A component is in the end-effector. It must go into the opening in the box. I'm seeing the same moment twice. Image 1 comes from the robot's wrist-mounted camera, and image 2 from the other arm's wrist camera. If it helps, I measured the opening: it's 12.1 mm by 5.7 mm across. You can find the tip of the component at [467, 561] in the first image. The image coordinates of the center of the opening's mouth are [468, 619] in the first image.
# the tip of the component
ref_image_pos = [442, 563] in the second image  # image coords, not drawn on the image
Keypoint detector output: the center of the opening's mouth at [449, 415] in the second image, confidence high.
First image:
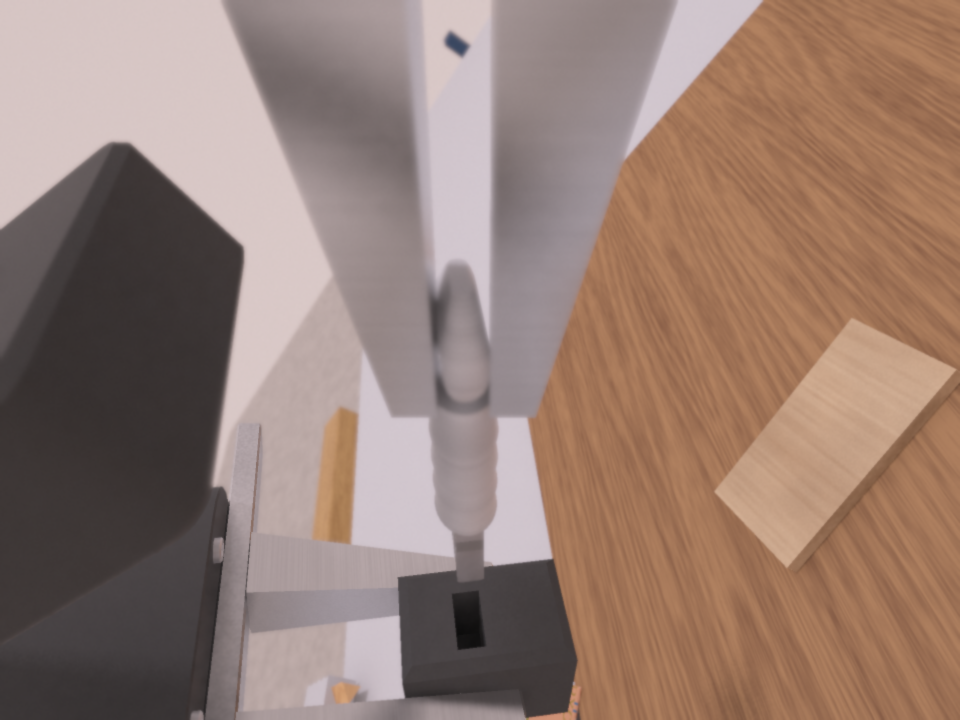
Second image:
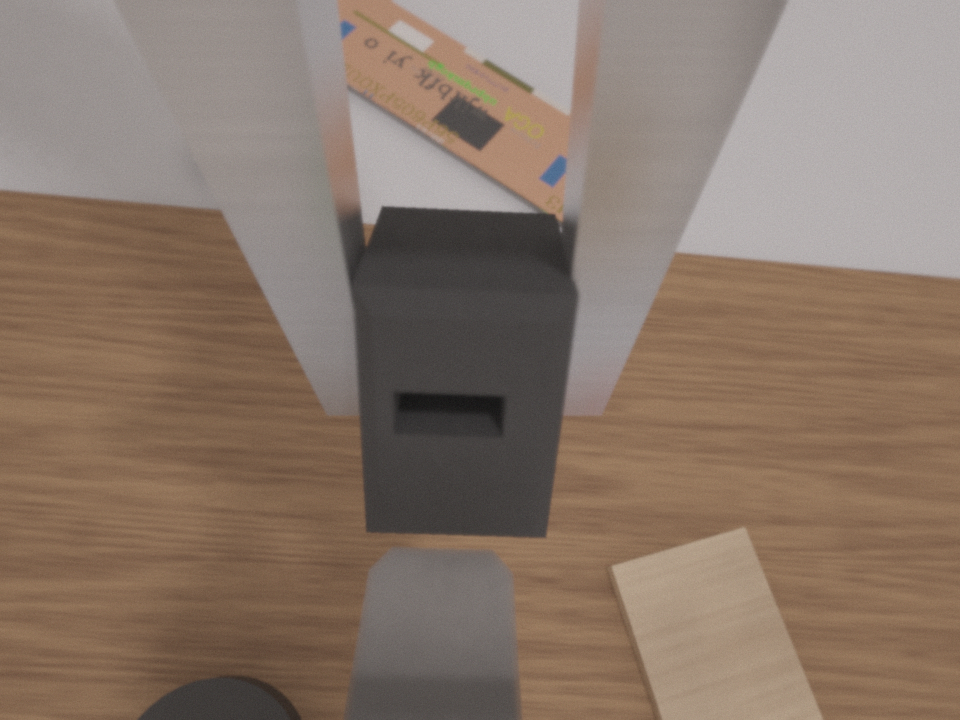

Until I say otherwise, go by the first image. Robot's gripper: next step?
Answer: It's lined up and straight, so guide it straight in.
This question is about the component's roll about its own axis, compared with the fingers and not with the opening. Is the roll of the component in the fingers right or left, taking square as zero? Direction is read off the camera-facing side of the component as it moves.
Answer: right
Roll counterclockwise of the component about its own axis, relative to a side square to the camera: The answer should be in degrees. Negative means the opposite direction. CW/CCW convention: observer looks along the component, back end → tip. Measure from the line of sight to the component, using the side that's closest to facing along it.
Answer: 5.0
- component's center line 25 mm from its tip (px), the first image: [464, 472]
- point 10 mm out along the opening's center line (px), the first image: [467, 593]
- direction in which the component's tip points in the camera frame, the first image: [0.00, 0.75, 0.66]
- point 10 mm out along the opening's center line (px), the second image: [445, 476]
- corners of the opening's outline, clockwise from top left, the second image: [392, 391], [506, 395], [503, 438], [393, 434]
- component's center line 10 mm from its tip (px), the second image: [436, 674]
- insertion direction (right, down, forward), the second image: [-0.01, -0.52, 0.85]
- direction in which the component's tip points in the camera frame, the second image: [-0.01, -0.53, 0.85]
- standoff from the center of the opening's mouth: 21 mm
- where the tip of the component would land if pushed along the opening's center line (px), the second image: [450, 416]
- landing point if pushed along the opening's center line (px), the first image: [469, 618]
